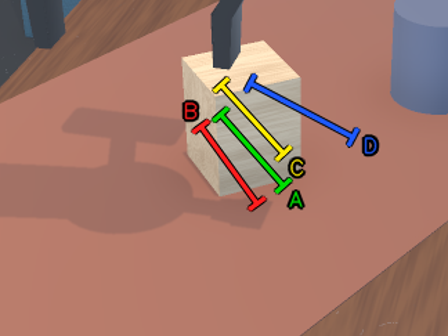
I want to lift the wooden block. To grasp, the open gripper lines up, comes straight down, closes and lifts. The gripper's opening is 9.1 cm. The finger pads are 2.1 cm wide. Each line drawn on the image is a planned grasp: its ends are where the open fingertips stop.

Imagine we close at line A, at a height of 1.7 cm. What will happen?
It's held firmly, and lifts cleanly.
